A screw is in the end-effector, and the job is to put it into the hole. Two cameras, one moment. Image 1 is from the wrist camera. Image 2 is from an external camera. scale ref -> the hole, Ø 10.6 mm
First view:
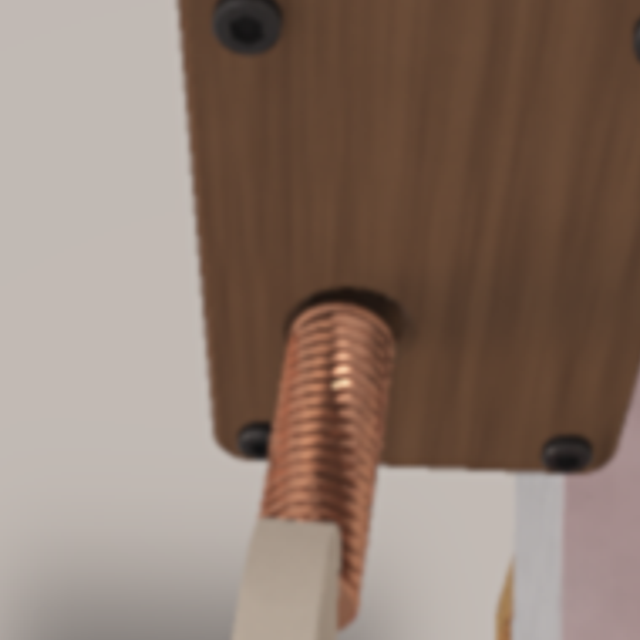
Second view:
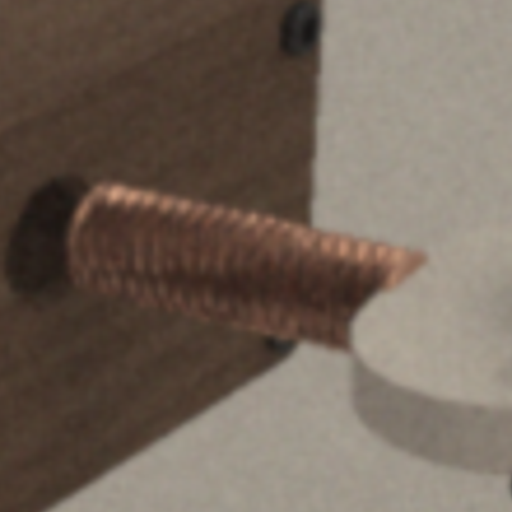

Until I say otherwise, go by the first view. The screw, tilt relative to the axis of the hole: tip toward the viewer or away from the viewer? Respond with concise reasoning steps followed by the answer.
If it were straight, the screw would be seen about 50° from end-on
It's seen about 45° from end-on
Its tail end leans 50 - 45 = 5° toward the viewer, so its tip points away from the viewer
So: Away

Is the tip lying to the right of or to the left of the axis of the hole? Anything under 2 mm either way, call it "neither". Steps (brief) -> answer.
Tip at (342, 340), hole at (350, 332)
Gap along the axis ≈ 3.0 mm
Pushed straight in, it lands at (343, 315)
Its miss has a component of 7.5 px to the left
Scale that way ≈ 10.48 px/mm
Offset = 7.5 / 10.48 = 0.7 mm
So: neither

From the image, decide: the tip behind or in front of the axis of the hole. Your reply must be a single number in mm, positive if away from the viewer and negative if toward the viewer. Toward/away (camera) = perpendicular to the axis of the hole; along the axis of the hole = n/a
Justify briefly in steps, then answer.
The first view: tip at (342, 340), hole at (350, 332)
The second view: tip at (94, 236), hole at (51, 243)
Let g be the gap along the axis, d the offset away from the first view's camera, and s the offset to the right in the first view
s ≈ -0.7 mm
In the first view it looks 0.7 mm out along the axis: 0.77 g + 0.64 d = 0.7
In the second view it looks 3.4 mm out along the axis: 0.83 g - 0.47 d + 0.3 s = 3.4
Solving: g = 3.0 mm, d = -2.5 mm
So: -2.5

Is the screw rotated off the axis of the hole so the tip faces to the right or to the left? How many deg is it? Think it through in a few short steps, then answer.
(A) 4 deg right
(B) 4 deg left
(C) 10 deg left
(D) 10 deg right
Tip at (342, 340)
30 mm back along its center line: (303, 594)
If it were straight, that would be at (327, 616)
The difference has a component of 25.1 px to the left
At about 11.73 px/mm, that's 25.1 / 11.73 = 2.1 mm
Its tail end leans asin(2.1 / 30) = 4° that way, so its tip points to the right
So: A
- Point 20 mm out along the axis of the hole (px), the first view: (341, 506)
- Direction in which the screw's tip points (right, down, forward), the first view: [0.12, -0.84, 0.52]
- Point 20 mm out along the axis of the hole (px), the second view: (234, 312)
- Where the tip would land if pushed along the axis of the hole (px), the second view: (68, 226)
